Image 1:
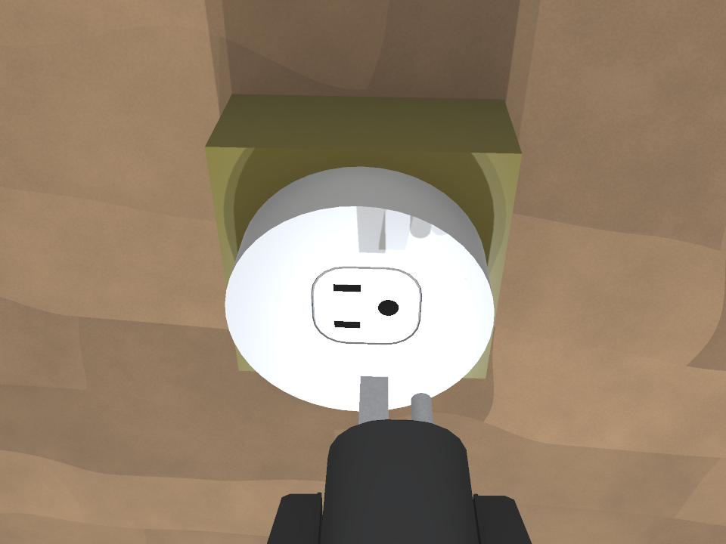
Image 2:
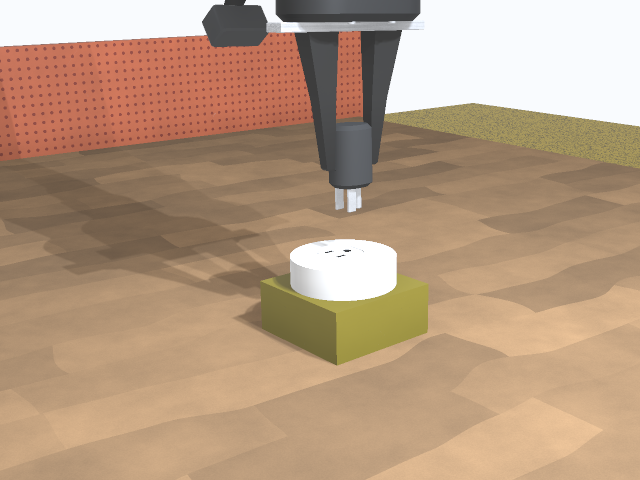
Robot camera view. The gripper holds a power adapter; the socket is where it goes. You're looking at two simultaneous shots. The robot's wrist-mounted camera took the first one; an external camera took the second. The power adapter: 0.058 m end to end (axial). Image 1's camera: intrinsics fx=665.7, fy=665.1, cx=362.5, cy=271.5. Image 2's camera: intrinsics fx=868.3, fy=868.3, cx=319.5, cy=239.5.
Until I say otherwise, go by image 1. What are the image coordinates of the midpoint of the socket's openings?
[366, 307]
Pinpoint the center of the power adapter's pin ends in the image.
[395, 398]
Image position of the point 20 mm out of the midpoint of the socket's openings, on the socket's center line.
[363, 360]
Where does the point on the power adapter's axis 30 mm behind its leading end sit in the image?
[398, 508]
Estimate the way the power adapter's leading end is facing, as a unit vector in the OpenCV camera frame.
[0.03, -0.57, 0.82]
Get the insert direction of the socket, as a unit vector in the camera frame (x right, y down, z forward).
[0.04, -0.60, 0.80]
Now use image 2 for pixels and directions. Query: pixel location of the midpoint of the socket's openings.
[340, 252]
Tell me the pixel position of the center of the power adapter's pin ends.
[351, 209]
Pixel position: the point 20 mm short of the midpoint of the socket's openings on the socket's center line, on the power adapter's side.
[340, 224]
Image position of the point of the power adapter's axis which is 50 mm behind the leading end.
[349, 135]
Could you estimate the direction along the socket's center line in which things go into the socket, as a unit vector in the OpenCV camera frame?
[0.02, 0.96, 0.28]
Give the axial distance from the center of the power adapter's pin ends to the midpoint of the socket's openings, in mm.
29.7 mm
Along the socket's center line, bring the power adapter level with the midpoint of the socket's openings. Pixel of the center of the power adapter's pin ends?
[351, 250]
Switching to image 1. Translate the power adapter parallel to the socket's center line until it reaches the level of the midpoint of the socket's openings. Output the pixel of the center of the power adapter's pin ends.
[395, 315]
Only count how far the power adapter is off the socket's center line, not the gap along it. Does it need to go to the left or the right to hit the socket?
left
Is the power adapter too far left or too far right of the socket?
right
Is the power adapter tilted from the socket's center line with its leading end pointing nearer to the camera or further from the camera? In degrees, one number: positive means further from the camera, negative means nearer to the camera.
+2
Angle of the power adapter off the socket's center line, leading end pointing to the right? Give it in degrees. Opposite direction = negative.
-1
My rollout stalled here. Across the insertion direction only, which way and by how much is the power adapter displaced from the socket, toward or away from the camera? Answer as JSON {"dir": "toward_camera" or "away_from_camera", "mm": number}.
{"dir": "away_from_camera", "mm": 2.5}
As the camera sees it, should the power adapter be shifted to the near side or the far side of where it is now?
the near side
